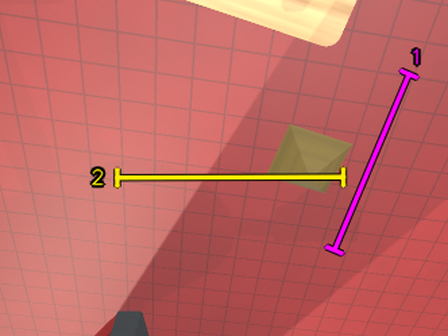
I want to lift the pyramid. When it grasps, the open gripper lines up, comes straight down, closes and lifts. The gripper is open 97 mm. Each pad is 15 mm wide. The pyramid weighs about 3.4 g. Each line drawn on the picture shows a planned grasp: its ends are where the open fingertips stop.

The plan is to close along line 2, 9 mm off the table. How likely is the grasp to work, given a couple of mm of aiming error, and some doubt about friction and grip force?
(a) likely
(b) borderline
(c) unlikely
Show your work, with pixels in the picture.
Open fingertips: (117, 177) and (343, 176)
Way in: clear.
The fingers overlap it by 3 mm from their tips.
They meet a corner or a slope.
That's too steep for friction to hold.
Answer: c
